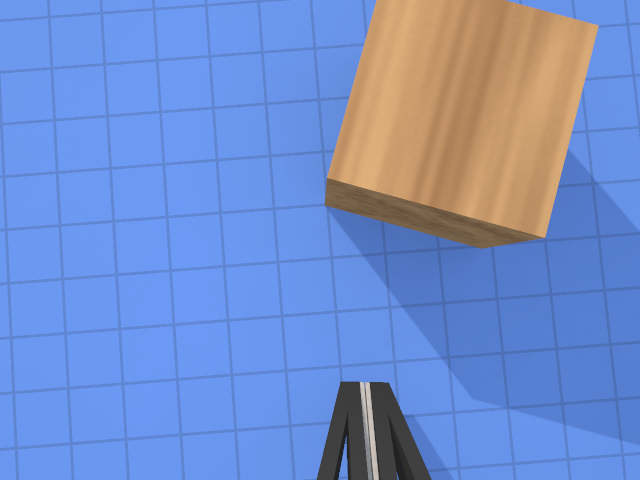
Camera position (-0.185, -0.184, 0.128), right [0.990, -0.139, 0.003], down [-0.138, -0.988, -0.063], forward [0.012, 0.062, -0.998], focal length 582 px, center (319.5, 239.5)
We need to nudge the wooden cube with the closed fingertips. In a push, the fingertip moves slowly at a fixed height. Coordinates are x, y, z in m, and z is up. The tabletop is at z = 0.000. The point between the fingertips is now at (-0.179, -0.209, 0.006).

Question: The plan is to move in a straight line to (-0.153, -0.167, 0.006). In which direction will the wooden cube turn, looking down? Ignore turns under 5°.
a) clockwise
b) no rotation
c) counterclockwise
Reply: c

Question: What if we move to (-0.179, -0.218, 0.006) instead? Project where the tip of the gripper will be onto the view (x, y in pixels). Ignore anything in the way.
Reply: (370, 434)
